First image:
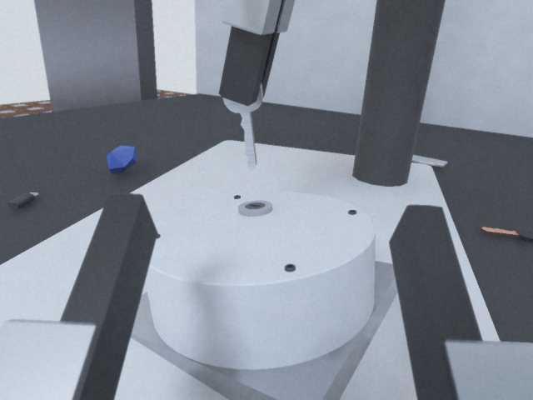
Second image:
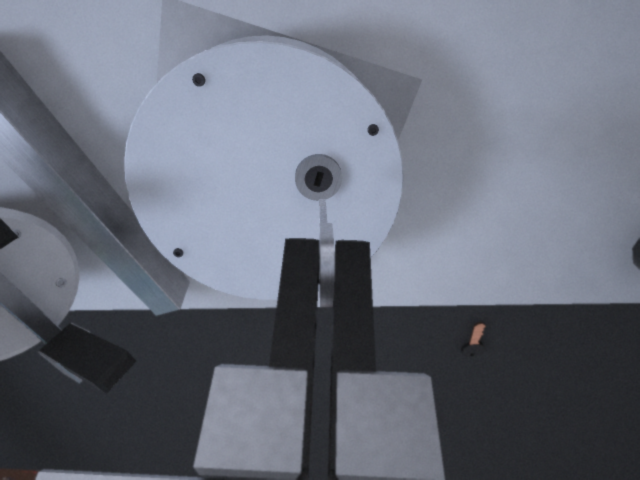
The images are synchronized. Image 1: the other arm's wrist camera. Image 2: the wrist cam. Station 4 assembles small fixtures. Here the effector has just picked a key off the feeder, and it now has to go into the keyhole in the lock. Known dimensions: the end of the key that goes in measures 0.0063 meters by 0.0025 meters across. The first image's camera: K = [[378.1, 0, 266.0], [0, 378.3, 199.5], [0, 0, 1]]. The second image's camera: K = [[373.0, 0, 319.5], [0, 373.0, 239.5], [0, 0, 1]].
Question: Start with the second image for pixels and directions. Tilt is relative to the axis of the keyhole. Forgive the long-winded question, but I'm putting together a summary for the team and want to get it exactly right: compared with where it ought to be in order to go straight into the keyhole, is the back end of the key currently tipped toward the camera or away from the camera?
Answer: Toward

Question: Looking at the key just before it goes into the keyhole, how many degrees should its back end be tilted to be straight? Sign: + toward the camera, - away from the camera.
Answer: -2°

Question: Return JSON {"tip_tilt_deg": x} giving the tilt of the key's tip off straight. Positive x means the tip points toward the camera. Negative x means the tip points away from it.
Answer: {"tip_tilt_deg": -2}

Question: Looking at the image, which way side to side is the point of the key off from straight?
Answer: Right

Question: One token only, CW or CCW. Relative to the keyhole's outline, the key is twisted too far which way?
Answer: CCW

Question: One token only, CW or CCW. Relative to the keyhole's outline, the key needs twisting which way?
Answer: CW
